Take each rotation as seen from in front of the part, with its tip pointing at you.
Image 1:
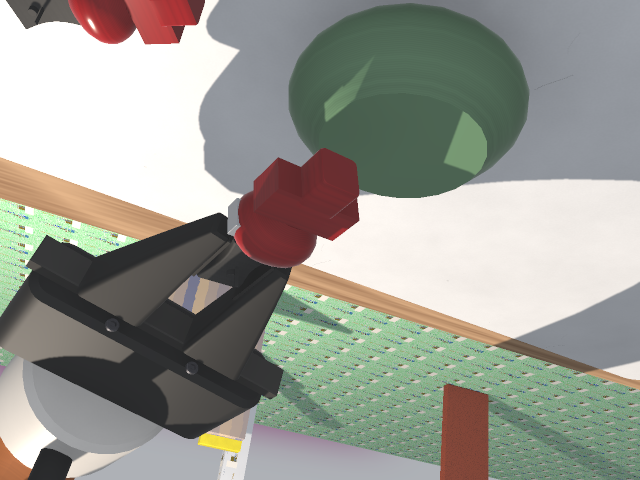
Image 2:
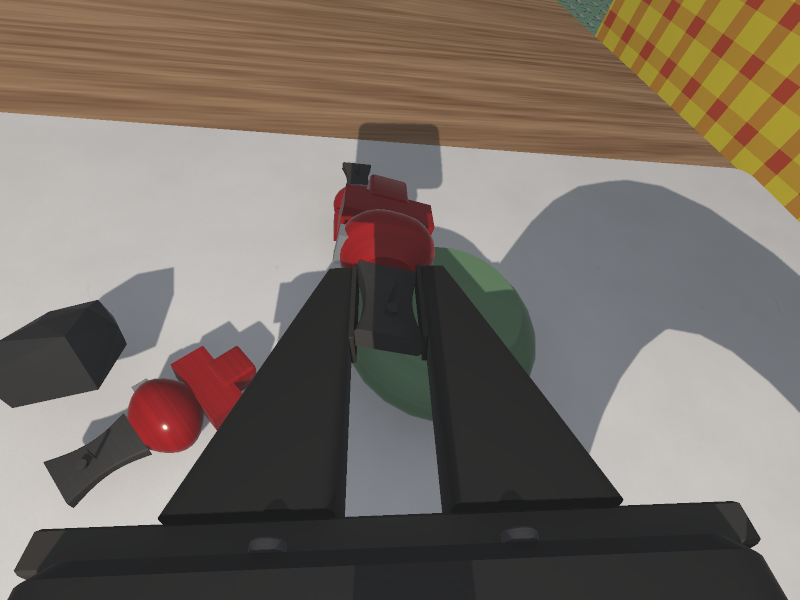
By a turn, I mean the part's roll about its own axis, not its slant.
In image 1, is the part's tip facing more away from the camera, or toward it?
toward
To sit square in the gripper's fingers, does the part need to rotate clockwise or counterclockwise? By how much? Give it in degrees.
17 degrees clockwise
